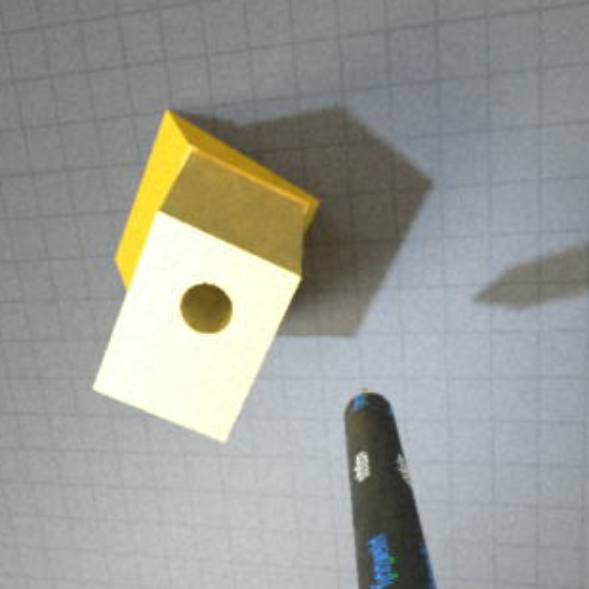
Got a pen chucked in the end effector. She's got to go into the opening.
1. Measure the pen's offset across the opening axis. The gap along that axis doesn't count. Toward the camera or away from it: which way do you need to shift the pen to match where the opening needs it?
Toward
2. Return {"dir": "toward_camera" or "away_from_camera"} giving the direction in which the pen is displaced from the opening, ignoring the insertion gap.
{"dir": "away_from_camera"}
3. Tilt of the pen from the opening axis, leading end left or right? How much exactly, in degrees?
Right, 1°
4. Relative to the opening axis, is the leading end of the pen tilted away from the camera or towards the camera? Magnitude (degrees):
Away, 9°
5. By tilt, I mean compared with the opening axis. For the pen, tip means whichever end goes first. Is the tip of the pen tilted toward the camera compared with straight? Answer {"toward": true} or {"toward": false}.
{"toward": false}
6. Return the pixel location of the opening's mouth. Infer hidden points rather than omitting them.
(206, 309)
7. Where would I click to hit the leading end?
(364, 391)
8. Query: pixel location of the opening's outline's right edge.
(233, 311)
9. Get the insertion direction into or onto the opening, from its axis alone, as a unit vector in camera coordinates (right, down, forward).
[0.00, -0.56, 0.83]
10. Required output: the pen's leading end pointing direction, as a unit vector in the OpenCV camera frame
[0.00, -0.43, 0.90]
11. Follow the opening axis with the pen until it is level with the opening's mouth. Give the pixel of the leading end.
(364, 387)
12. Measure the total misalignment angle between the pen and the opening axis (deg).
9°
